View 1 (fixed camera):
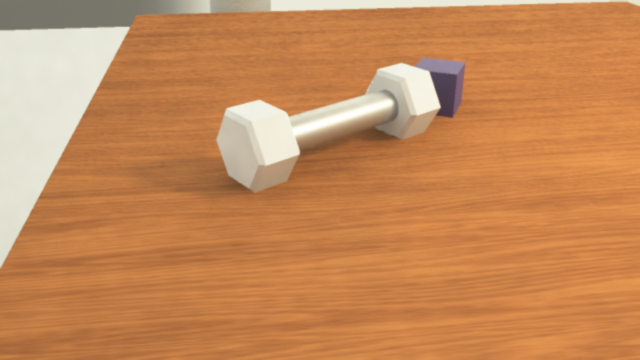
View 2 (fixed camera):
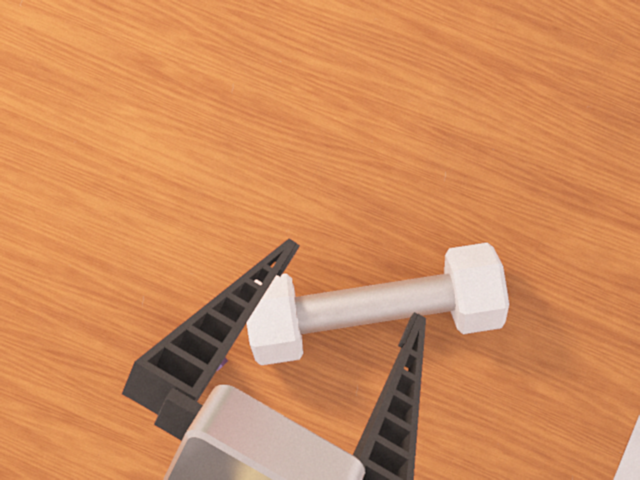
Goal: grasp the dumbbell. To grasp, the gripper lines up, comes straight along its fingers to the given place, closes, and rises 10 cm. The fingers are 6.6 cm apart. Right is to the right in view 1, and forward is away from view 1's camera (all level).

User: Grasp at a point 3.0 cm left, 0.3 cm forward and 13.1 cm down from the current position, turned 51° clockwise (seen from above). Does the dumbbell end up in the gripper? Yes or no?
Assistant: Yes
